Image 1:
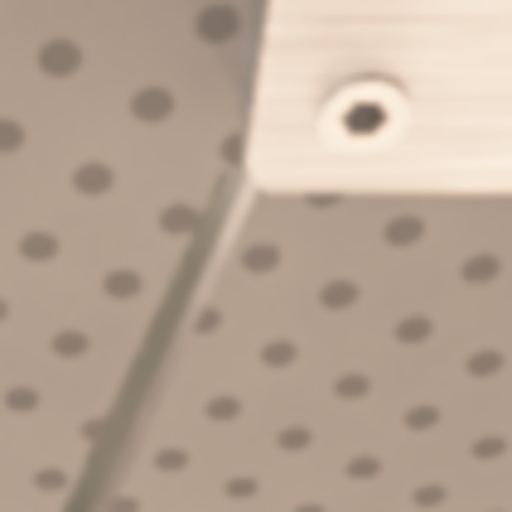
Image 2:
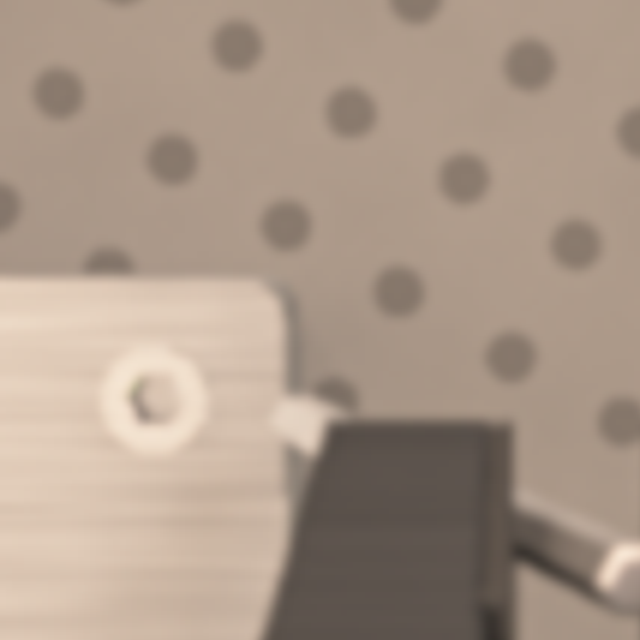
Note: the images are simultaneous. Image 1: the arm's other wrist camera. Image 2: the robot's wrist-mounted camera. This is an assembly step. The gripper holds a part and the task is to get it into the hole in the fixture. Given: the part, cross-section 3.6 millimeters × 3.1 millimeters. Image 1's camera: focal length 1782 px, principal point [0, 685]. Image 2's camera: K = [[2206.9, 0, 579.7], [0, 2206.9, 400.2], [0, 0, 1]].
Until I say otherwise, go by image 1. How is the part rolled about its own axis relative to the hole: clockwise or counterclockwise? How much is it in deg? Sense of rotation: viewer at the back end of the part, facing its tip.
Can't tell exactly from this view: probably between 13° clockwise and 18° counterclockwise. A closer look or another angle would help.

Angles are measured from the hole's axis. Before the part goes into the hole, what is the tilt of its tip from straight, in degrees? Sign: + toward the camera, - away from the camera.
-6°

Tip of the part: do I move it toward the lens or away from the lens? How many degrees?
Toward the lens, 6°

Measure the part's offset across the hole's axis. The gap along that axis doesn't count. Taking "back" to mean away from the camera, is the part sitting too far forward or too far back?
too far forward

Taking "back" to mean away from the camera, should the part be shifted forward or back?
back

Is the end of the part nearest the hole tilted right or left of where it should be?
right
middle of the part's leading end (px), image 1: [239, 179]
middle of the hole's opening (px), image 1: [364, 119]
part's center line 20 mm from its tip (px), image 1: [170, 329]
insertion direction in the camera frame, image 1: [0.00, -0.84, 0.55]
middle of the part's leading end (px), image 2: [294, 416]
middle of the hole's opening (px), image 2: [154, 400]
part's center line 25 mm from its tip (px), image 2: [387, 461]
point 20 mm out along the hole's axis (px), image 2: [99, 429]
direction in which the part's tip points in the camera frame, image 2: [-0.36, -0.11, 0.93]
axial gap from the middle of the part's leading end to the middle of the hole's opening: 8.6 mm
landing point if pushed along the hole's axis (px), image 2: [308, 405]
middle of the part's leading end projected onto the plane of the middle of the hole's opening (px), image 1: [232, 116]

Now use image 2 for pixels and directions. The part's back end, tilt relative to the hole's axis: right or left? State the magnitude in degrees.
21° right

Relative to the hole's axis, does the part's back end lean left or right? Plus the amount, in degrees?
21° right
